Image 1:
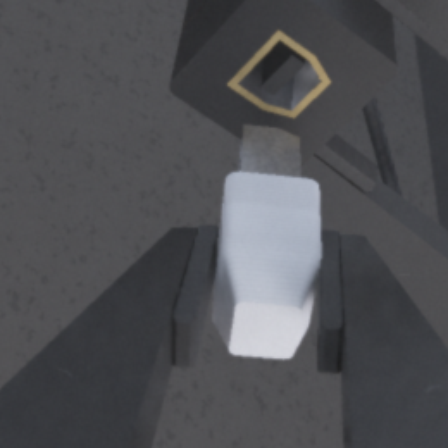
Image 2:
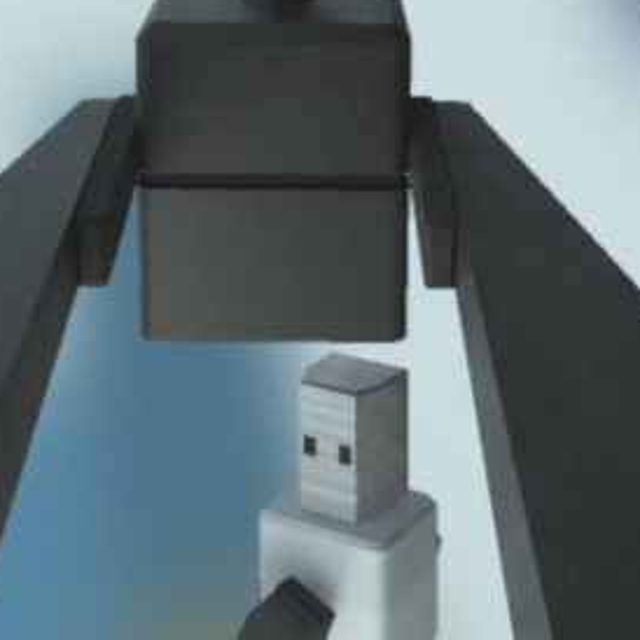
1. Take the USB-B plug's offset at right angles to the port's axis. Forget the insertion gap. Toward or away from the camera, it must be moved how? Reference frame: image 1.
Toward the camera
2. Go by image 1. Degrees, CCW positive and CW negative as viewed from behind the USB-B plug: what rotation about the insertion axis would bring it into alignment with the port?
-32°
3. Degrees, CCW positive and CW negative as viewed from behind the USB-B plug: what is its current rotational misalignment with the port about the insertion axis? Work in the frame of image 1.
32°
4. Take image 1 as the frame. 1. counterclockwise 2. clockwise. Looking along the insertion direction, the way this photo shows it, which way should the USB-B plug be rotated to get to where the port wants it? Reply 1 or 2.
2
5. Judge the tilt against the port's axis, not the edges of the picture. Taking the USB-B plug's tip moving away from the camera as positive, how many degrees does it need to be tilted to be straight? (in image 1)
2°
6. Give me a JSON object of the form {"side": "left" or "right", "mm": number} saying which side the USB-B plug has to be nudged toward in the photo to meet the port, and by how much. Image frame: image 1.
{"side": "right", "mm": 1.1}
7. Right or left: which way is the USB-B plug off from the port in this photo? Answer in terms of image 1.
It's off to the left.
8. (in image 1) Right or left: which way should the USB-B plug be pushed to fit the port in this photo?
It should be pushed to the right.
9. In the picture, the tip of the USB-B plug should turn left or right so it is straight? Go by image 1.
right
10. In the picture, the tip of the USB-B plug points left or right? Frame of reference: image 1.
left
